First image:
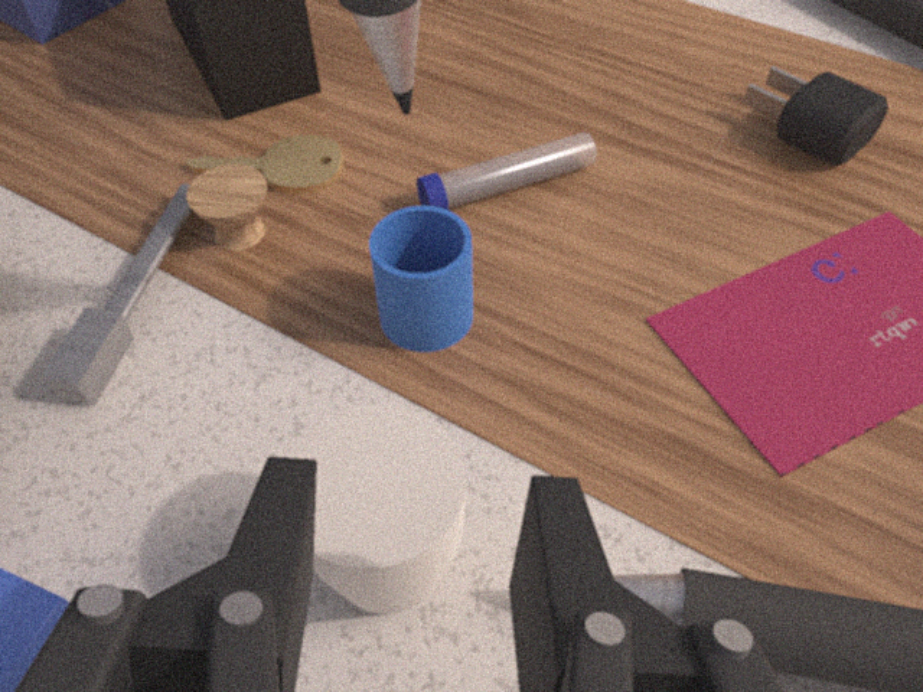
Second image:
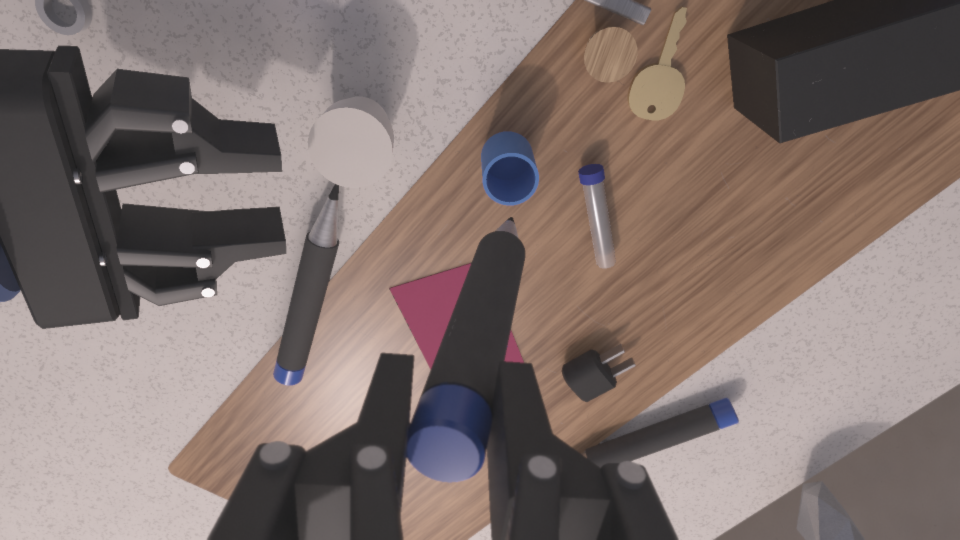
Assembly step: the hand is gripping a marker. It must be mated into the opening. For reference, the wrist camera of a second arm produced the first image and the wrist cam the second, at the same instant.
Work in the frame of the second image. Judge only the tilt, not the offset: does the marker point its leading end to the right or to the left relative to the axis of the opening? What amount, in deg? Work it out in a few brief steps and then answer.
Leading end at (511, 218)
50 mm back along its center line: (494, 277)
If it were straight, that would be at (522, 290)
The difference has a component of 25.3 px to the left
At about 3.2 px/mm, that's 25.3 / 3.2 = 7.9 mm
Its back end leans asin(7.9 / 50) = 9° that way, so its leading end points to the right
So: Right, 9 degrees
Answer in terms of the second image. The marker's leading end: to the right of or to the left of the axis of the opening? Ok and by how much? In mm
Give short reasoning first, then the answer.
Leading end at (511, 218), opening at (510, 179)
Gap along the axis ≈ 39.6 mm
Pushed straight in, it lands at (505, 178)
Its miss has a component of 5.4 px to the left
Scale that way ≈ 2.27 px/mm
Offset = 5.4 / 2.27 = 2.4 mm
So: Left, 2.4 mm
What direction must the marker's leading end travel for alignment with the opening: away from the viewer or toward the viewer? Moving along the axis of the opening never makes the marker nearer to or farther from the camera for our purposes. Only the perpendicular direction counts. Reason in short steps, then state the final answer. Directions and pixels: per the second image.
The second image: leading end at (511, 218), opening at (510, 179)
The first image: leading end at (406, 111), opening at (420, 240)
Let g be the gap along the axis, d the offset away from the second image's camera, and s the offset to the right in the second image
s ≈ -2.4 mm
In the second image it looks 14.6 mm out along the axis: 0.4 g + 0.92 d + 0.01 s = 14.6
In the first image it looks 26.4 mm out along the axis: 0.71 g + 0.16 d + 0.68 s = 26.4
Solving: g = 39.8 mm, d = -1.4 mm
So: Away
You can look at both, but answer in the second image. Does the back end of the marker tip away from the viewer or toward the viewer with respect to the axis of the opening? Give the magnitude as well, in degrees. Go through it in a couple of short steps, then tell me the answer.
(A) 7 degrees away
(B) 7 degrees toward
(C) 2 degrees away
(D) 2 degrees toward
Leading end at (511, 218)
50 mm back along its center line: (494, 277)
If it were straight, that would be at (522, 290)
The difference has a component of 15.7 px toward the viewer
At about 2.67 px/mm, that's 15.7 / 2.67 = 5.9 mm
Its back end leans asin(5.9 / 50) = 7° that way, so its leading end points away from the viewer
So: B
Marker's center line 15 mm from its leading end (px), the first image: (395, 56)
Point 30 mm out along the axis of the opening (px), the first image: (412, 141)
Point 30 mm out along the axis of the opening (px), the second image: (515, 209)
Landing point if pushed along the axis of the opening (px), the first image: (418, 248)
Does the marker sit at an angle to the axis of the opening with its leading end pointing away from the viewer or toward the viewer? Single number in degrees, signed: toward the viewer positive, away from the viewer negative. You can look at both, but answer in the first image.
-10
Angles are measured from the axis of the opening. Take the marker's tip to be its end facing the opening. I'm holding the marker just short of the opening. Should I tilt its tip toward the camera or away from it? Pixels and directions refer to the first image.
Toward the camera.
